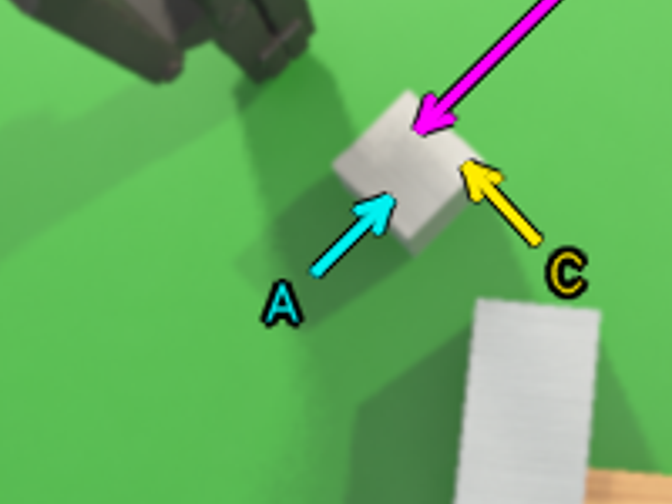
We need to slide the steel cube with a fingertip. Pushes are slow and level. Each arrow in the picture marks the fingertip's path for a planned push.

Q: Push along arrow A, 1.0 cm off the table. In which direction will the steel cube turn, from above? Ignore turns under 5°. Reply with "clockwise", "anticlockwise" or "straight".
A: straight
